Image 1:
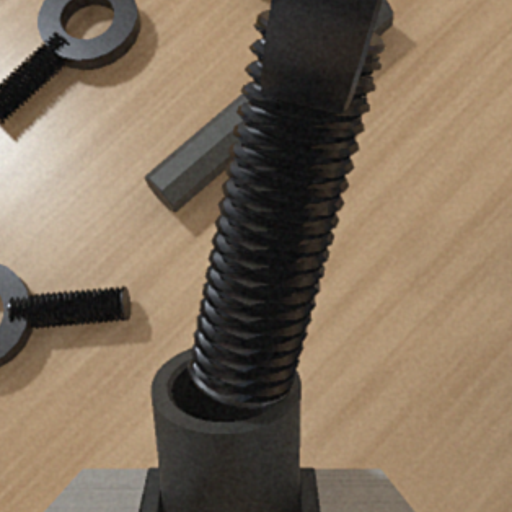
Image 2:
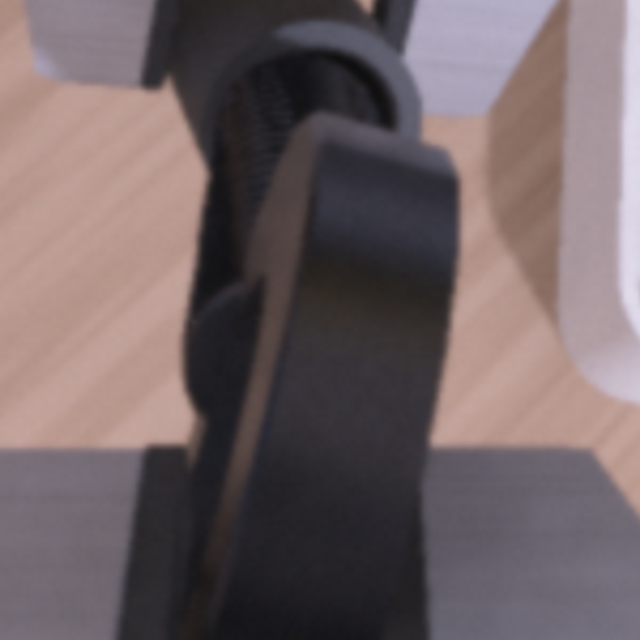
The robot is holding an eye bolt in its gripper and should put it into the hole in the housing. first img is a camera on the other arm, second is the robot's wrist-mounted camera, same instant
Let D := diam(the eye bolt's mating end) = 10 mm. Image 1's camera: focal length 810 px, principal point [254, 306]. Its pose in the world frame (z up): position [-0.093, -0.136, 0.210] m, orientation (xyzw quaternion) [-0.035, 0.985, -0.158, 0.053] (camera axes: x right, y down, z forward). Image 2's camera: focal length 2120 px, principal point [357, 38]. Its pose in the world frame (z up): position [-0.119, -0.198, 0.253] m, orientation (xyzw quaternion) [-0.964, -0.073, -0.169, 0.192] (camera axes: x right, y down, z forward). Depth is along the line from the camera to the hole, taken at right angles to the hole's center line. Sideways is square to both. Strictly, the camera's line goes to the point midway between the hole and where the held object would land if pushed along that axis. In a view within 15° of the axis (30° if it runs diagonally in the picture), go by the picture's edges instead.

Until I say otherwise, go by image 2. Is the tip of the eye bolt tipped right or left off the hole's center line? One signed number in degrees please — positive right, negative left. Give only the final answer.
11
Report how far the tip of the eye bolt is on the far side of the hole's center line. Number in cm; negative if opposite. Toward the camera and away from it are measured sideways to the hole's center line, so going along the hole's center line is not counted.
-0.12
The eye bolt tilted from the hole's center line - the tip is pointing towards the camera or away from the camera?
Away
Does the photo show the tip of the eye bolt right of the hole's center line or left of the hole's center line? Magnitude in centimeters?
0.08 cm left
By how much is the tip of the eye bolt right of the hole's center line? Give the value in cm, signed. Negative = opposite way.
-0.08
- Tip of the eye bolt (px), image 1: [240, 377]
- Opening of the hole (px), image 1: [226, 384]
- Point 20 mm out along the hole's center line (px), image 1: [217, 184]
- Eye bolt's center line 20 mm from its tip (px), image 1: [287, 175]
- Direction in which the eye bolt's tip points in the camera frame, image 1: [-0.20, 0.85, 0.50]
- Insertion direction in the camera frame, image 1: [0.02, 0.85, 0.53]
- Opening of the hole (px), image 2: [312, 129]
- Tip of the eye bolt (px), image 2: [296, 127]
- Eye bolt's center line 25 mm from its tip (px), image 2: [287, 309]
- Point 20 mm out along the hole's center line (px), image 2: [390, 267]
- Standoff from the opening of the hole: 0.11 cm
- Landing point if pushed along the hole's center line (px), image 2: [293, 120]
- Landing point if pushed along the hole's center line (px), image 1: [240, 387]
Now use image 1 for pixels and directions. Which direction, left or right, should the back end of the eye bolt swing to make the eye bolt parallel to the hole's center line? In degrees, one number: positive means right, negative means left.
-12
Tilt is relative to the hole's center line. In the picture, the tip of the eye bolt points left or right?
left
